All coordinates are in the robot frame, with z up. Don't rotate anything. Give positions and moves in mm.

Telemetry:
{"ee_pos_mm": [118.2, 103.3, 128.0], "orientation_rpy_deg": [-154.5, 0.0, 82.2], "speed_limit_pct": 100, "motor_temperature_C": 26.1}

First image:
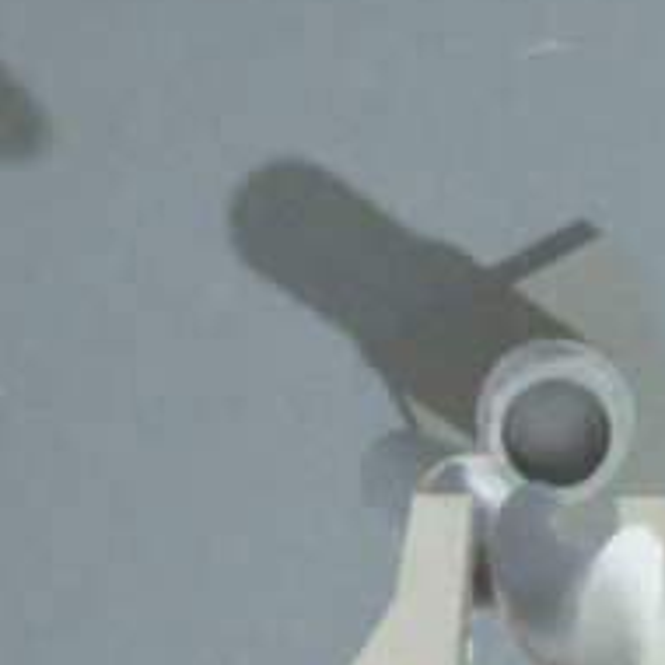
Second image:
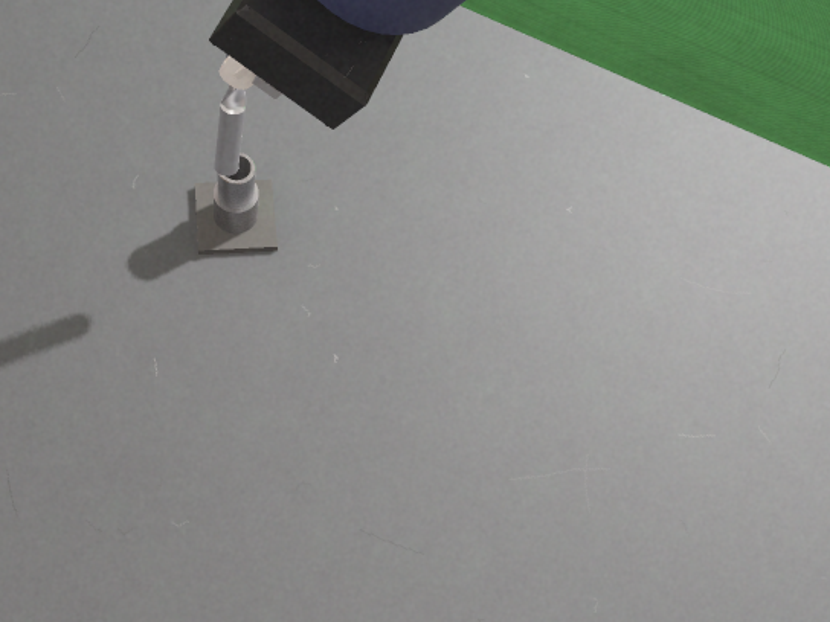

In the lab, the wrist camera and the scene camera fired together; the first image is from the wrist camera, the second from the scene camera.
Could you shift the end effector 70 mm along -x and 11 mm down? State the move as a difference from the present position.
[-70.0, 0.0, -11.0]

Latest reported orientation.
[-154.5, 0.0, 82.2]
